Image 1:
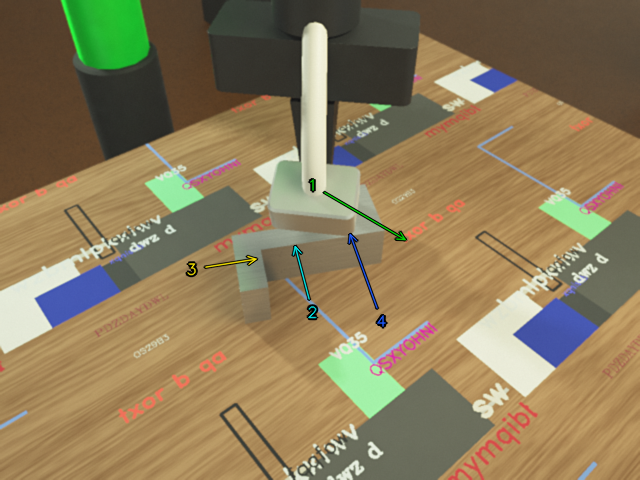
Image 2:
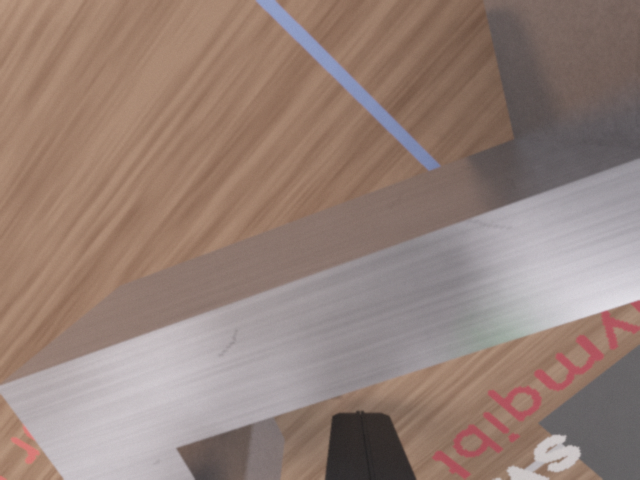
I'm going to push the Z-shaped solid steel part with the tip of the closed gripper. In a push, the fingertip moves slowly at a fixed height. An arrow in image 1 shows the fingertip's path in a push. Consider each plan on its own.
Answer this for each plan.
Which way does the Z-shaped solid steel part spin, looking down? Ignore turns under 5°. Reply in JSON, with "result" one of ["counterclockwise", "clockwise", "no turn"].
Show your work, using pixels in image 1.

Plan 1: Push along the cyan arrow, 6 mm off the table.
Center of mass: [308, 249]
Path: [309, 299] to [295, 246]
Looking along the push, its line passes 7 mm left of the center of mass.
Pushing on the left turns it clockwise.
Answer: {"result": "clockwise"}

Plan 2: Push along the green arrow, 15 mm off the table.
Center of mass: [308, 249]
Path: [324, 192] to [405, 239]
Looking along the push, its line passes 58 mm left of the center of mass.
Pushing on the left turns it clockwise.
Answer: {"result": "clockwise"}
